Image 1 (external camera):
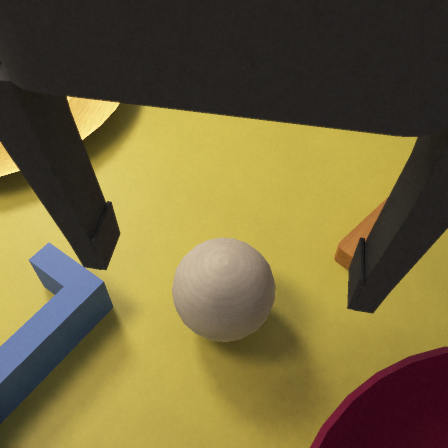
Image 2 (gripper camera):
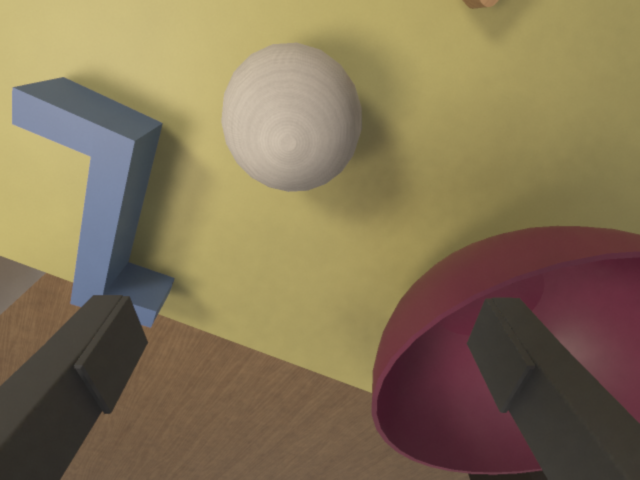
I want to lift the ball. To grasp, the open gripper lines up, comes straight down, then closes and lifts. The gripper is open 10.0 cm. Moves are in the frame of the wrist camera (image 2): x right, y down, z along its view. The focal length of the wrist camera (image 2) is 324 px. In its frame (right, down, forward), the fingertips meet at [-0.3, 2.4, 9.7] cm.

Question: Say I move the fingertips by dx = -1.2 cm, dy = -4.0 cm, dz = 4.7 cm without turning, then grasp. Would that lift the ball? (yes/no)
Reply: no

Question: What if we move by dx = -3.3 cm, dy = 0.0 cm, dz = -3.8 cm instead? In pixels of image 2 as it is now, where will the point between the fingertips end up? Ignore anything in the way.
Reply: [122, 372]

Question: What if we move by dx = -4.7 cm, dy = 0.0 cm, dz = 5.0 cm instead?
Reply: [209, 293]
